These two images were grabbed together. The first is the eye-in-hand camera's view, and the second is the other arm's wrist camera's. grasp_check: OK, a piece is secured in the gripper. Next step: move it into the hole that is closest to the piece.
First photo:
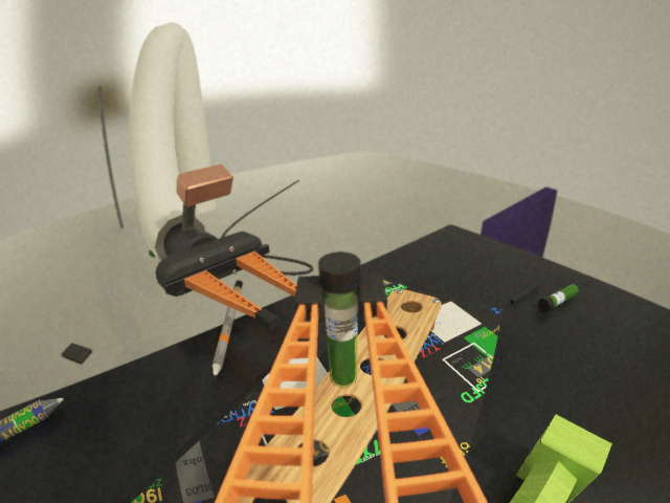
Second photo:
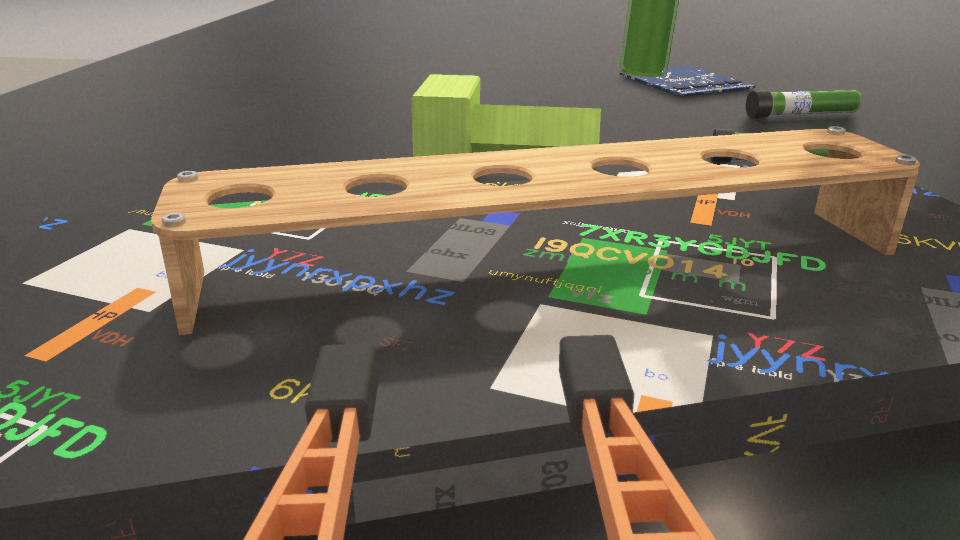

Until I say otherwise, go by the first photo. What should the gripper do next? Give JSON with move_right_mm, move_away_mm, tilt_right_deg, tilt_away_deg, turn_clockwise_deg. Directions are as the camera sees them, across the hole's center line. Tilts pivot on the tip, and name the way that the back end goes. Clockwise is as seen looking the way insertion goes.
{"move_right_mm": 1.2, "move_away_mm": 4.0, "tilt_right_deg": 1, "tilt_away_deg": 3, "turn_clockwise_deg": 0}
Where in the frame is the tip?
[343, 378]
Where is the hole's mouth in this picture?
[346, 404]
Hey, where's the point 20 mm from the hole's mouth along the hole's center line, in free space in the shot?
[346, 379]
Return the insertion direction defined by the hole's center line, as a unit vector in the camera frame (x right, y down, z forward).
[0.01, 0.91, 0.42]
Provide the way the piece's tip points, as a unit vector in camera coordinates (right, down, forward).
[0.03, 0.88, 0.47]
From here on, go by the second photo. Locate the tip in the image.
[642, 72]
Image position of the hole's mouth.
[620, 166]
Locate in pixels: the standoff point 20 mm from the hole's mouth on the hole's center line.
[627, 93]
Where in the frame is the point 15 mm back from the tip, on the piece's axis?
[651, 12]
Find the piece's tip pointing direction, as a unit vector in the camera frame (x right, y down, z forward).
[-0.06, 0.90, 0.44]
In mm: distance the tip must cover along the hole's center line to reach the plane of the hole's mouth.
25.1 mm
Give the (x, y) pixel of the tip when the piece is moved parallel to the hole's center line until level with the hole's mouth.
[632, 164]
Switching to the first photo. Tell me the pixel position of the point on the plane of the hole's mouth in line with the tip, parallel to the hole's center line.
[343, 410]
